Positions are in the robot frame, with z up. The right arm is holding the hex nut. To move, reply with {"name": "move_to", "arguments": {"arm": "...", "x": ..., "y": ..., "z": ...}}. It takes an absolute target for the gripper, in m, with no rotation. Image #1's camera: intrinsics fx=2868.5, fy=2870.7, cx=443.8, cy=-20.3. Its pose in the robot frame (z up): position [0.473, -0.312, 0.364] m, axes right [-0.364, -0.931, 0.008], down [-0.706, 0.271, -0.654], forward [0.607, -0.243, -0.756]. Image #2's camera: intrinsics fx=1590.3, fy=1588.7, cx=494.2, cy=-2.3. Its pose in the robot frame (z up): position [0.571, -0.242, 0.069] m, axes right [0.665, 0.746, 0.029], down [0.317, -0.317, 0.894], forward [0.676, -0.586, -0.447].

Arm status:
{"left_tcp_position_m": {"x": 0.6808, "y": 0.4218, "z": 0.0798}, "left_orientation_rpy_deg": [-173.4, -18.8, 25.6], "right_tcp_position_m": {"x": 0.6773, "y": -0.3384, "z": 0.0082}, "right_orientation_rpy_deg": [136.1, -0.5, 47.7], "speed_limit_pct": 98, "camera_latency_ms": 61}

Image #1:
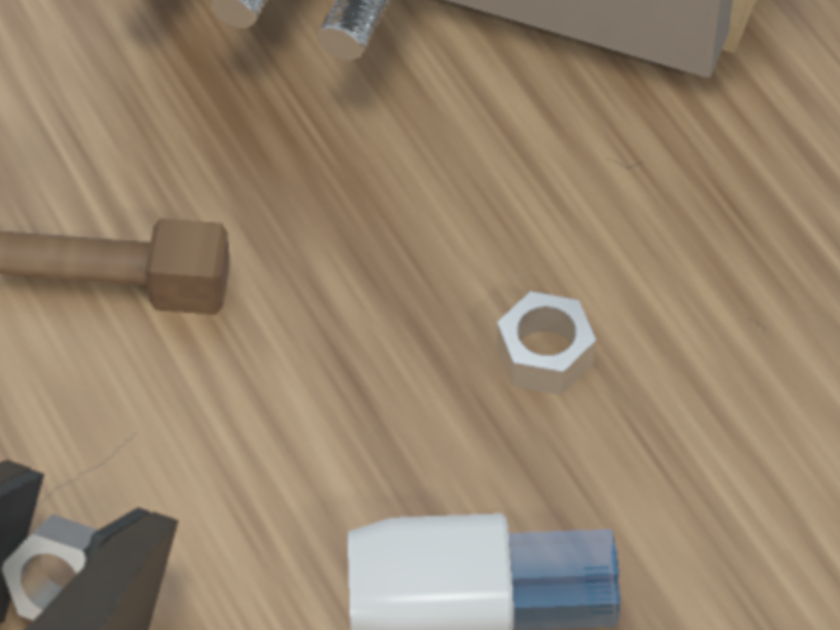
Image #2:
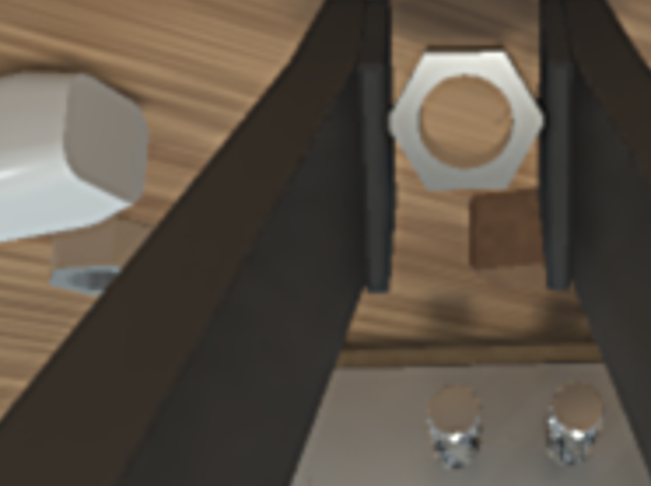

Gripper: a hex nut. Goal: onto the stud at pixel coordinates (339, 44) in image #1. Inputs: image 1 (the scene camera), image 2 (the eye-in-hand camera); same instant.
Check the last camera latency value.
61 ms
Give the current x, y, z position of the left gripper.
{"x": 0.6808, "y": 0.4218, "z": 0.0798}
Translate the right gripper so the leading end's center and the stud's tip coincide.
{"name": "move_to", "arguments": {"arm": "right", "x": 0.7442, "y": -0.4027, "z": 0.0175}}
